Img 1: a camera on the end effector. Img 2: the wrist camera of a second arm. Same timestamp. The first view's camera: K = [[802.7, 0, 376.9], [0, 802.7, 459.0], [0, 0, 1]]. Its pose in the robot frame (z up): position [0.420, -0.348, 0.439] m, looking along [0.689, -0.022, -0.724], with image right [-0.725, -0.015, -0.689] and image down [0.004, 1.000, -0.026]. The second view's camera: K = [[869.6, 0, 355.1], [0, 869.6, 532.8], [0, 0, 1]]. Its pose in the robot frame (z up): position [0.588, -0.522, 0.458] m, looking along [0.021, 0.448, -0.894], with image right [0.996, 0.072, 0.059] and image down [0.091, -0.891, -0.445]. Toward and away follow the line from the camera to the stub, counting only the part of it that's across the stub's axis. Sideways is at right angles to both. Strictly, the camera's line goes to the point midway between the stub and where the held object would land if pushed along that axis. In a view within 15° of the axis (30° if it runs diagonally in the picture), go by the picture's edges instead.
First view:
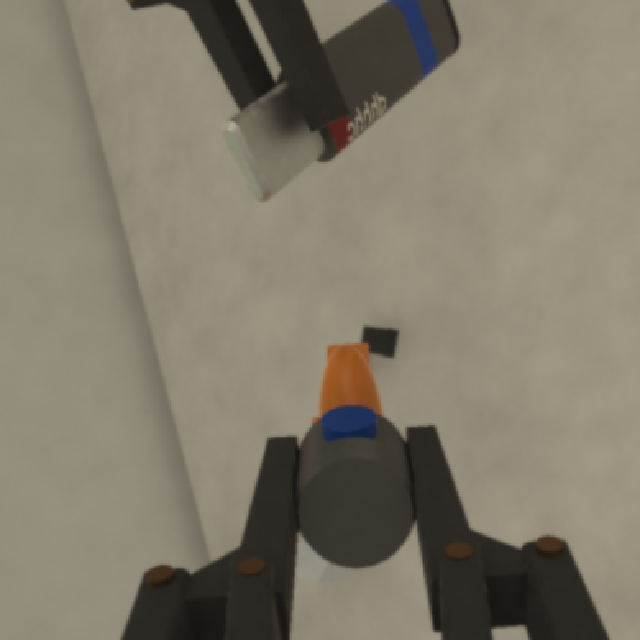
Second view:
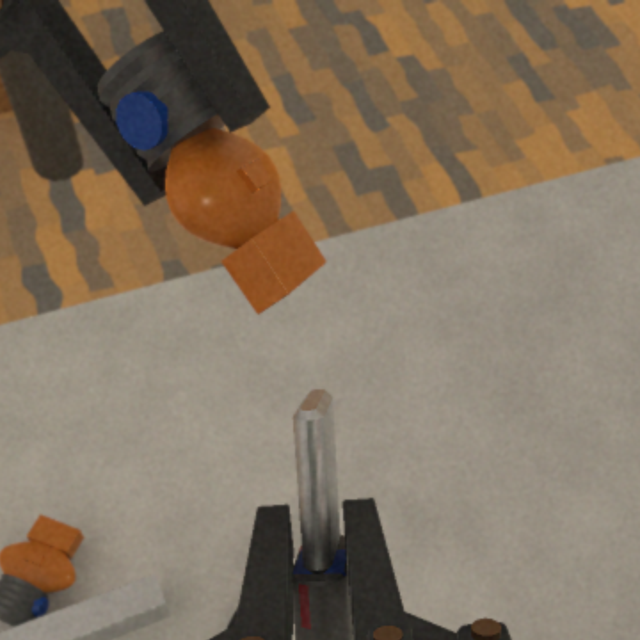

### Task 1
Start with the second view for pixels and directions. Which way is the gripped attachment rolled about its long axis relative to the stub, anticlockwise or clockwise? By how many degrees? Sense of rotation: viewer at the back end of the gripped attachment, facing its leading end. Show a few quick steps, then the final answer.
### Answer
Across its leading end, its midline runs from (278, 297) to (309, 277)
Matched to the stub, that would run from (276, 299) to (311, 275)
So it's rolled about 19° clockwise
Answer: 19° clockwise
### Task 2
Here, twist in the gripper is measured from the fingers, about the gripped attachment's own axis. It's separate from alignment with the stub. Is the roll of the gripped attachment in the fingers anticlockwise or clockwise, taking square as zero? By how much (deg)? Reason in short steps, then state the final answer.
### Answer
Across its leading end, its midline runs from (278, 297) to (309, 277)
Square in the fingers, that would run from (278, 297) to (309, 277)
So it's rolled about 0°
Answer: 0°
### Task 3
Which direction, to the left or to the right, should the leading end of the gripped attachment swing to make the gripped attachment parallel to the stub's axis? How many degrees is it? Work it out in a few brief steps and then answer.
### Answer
Leading end at (293, 287)
50 mm back along its center line: (169, 102)
If it were straight, that would be at (278, 62)
The difference has a component of 112.6 px to the left
At about 4.35 px/mm, that's 112.6 / 4.35 = 25.9 mm
Its back end leans asin(25.9 / 50) = 31° that way, so its leading end points to the right
Answer: 31° left
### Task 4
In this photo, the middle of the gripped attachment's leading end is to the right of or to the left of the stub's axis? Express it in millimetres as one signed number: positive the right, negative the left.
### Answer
-2.7
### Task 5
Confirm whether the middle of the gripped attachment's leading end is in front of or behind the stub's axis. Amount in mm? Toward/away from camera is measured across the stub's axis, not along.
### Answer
60.1 mm behind
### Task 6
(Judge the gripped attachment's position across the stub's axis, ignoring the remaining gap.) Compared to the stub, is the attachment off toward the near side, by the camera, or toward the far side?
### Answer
Toward the far side, 60.1 mm.
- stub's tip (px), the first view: (243, 165)
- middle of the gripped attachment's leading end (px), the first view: (351, 389)
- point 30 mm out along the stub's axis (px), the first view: (172, 219)
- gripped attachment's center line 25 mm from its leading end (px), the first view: (352, 432)
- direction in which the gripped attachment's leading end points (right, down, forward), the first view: [-0.04, -0.49, 0.87]
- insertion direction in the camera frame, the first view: [0.42, -0.64, 0.64]
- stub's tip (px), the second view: (313, 399)
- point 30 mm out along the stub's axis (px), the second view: (303, 234)
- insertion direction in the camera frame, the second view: [0.04, 0.93, 0.37]
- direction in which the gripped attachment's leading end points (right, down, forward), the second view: [0.55, 0.77, 0.31]
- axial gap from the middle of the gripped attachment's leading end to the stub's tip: 15.0 mm
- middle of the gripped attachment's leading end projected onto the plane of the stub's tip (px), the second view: (297, 348)
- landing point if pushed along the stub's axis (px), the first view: (375, 357)
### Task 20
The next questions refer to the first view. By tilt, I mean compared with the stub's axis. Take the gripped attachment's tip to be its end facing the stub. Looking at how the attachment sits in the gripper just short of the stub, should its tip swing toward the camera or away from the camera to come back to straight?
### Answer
Its tip should swing 30° toward the camera.
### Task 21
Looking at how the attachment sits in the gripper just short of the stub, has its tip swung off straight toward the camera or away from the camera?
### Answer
Its tip has swung 30° away from the camera.
